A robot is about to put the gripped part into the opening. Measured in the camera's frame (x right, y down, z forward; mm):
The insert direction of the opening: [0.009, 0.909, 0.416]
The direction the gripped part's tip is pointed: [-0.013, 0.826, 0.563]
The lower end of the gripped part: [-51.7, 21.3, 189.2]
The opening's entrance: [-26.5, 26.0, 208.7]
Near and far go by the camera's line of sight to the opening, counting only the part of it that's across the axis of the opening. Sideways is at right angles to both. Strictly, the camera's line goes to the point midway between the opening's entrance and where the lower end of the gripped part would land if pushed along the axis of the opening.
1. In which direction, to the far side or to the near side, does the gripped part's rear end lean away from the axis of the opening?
Near side
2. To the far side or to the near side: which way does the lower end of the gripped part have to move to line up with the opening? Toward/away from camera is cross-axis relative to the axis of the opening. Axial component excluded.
Far side
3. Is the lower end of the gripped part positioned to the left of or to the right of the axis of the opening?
Left
